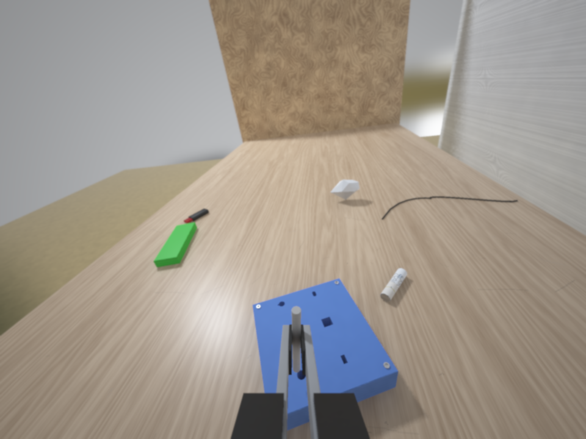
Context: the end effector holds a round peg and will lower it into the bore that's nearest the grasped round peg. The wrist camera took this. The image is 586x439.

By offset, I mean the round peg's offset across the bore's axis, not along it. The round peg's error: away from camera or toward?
Toward the camera.

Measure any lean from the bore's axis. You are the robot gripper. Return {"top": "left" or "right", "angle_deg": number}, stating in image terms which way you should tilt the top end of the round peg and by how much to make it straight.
{"top": "left", "angle_deg": 6}

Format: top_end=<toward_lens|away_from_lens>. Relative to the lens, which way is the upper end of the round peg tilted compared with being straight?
top_end=toward_lens

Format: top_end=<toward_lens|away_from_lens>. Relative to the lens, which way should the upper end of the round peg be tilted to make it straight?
top_end=away_from_lens

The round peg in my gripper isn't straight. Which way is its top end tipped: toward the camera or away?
Toward the camera.

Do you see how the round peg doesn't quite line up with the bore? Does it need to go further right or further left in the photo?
It needs to go further right.

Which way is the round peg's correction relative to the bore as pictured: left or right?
Right
